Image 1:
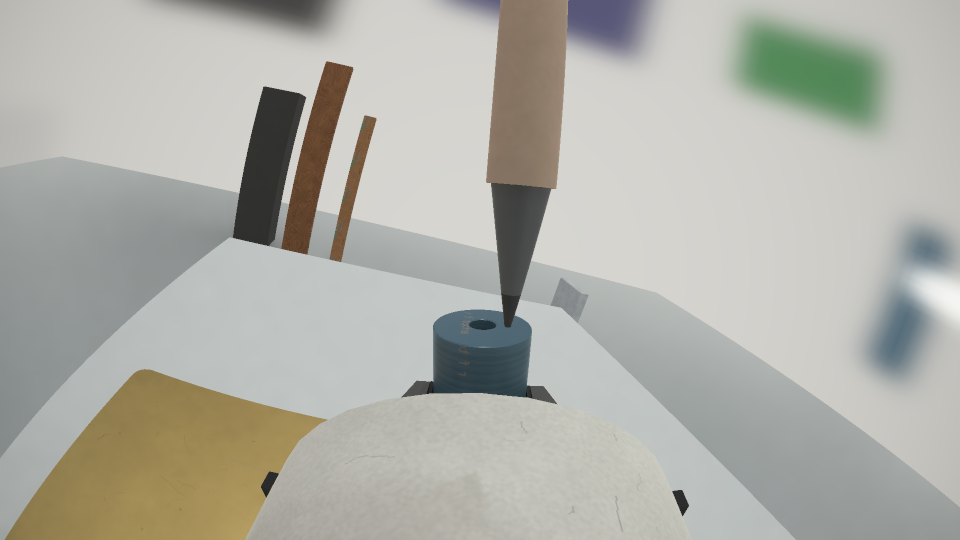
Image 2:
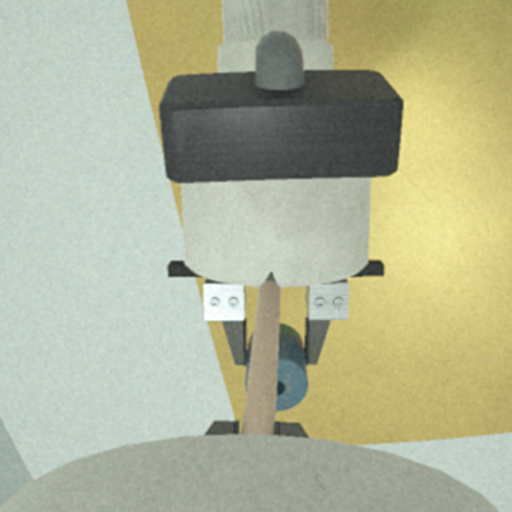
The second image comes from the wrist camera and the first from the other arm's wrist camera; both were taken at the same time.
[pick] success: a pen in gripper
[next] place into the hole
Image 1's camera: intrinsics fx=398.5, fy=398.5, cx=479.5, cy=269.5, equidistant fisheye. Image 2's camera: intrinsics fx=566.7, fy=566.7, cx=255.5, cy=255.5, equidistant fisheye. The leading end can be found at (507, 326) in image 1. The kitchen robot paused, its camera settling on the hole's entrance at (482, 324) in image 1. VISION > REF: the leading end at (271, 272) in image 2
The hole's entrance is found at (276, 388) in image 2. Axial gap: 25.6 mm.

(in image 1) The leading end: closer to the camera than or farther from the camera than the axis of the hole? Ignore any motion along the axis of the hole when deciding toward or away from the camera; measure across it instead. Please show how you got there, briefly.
Image 1: leading end at (507, 326), hole at (482, 324)
Image 2: leading end at (271, 272), hole at (276, 388)
Let g be the gap along the axis, d the offset away from image 1's camera, and s the offset to the right in image 1
s ≈ 3.9 mm
In image 1 it looks -0.1 mm out along the axis: 0.93 g + 0.37 d - 0.01 s = -0.1
In image 2 it looks -39.7 mm out along the axis: 0.55 g + 0.84 d - 0.04 s = -39.7
Solving: g = 25.2 mm, d = -63.6 mm
Answer: closer

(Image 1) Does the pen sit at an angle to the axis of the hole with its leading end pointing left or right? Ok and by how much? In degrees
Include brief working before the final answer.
Leading end at (507, 326)
30 mm back along its center line: (532, 40)
If it were straight, that would be at (521, 36)
The difference has a component of 11.7 px right
At about 9.95 px/mm, that's 11.7 / 9.95 = 1.2 mm
Its rear end leans asin(1.2 / 30) = 2° that way, so its leading end points left
Answer: 2° left

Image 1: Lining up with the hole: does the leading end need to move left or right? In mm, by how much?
3.9 mm left

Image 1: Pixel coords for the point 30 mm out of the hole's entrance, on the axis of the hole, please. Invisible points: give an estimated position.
(487, 216)

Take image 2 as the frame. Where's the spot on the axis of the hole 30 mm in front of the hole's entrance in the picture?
(277, 430)

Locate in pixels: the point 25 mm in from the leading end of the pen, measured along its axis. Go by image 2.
(268, 305)

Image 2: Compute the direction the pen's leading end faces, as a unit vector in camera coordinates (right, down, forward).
[0.06, -0.37, 0.93]

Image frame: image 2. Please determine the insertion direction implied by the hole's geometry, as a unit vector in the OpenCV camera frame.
[0.02, -0.34, 0.94]

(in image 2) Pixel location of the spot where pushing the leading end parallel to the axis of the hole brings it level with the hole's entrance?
(270, 248)

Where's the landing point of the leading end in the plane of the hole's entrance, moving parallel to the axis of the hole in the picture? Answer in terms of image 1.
(494, 496)
